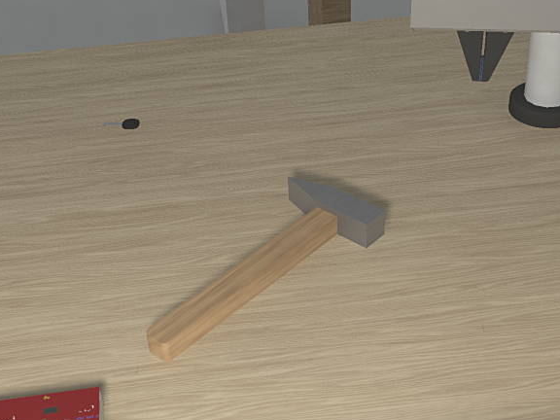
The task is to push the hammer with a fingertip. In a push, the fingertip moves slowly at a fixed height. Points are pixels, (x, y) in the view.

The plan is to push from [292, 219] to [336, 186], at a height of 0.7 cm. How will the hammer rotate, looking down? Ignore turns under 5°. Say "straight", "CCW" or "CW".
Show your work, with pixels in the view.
In the view, it goes mostly right.
The center of mass is at [329, 219]. Projected to the push's height, it's at [329, 225].
The push's line passes above the center of mass.
Pushing right, above the center of mass, turns it clockwise.
Answer: CW
